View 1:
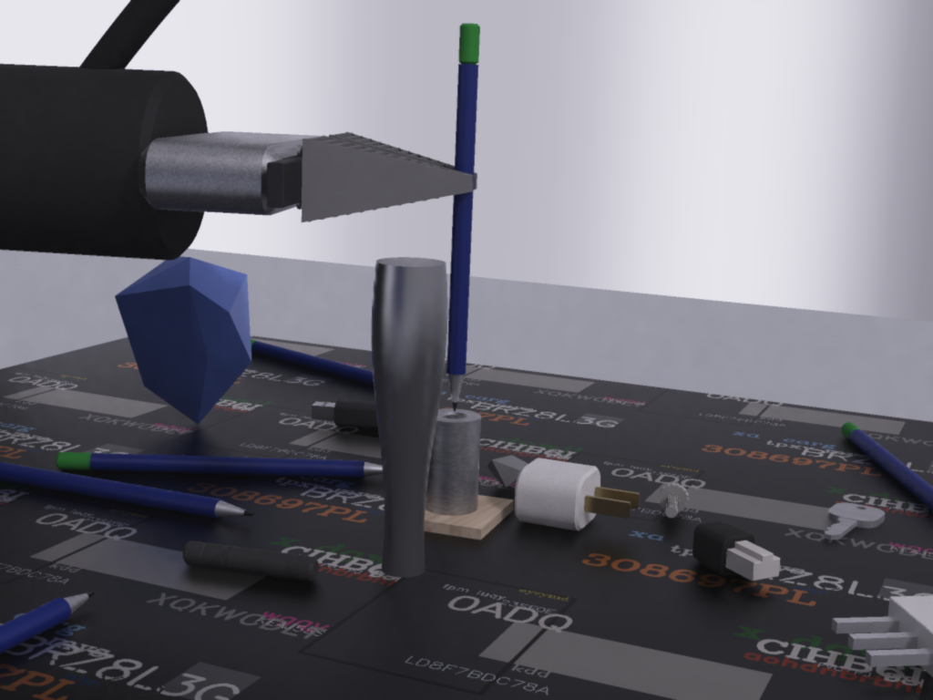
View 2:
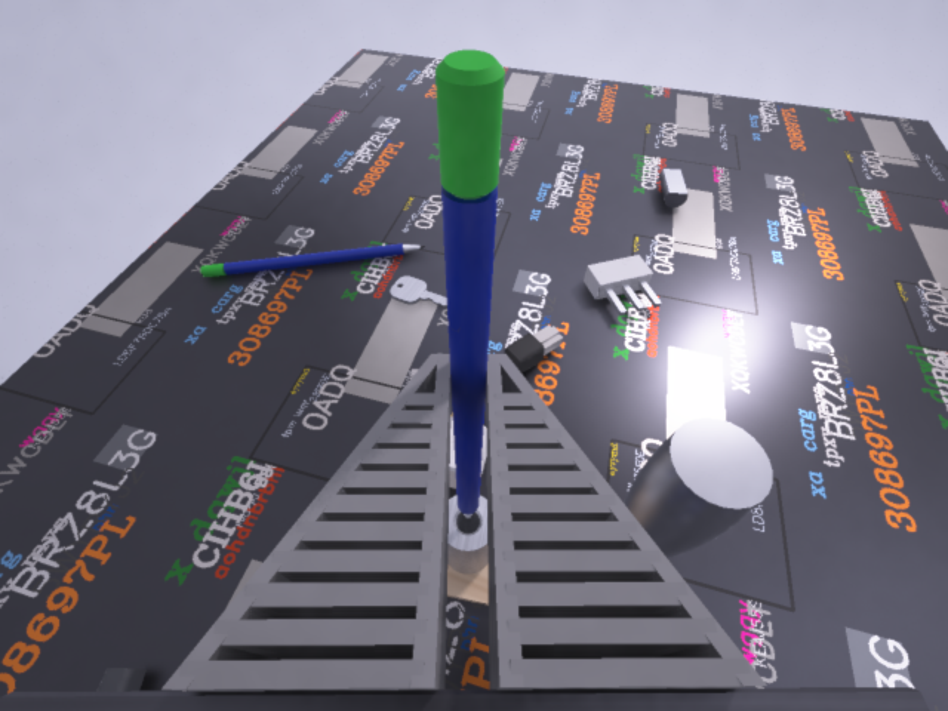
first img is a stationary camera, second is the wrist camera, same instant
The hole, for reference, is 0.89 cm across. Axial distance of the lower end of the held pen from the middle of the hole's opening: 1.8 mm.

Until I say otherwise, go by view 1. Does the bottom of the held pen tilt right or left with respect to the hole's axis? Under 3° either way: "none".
none
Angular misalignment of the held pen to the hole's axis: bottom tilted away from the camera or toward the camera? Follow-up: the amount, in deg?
0°
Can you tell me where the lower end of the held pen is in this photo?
[454, 411]
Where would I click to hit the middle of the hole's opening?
[453, 415]
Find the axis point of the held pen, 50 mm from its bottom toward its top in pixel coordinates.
[459, 283]
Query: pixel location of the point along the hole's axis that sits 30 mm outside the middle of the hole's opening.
[456, 339]
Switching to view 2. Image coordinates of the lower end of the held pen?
[468, 518]
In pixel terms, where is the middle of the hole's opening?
[468, 520]
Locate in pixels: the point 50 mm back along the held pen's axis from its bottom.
[468, 458]
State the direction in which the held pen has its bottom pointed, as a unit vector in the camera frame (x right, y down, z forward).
[-0.01, 0.59, 0.81]
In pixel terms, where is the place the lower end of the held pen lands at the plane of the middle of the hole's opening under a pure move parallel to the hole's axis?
[468, 519]
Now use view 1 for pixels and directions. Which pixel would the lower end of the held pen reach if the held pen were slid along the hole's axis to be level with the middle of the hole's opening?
[454, 415]
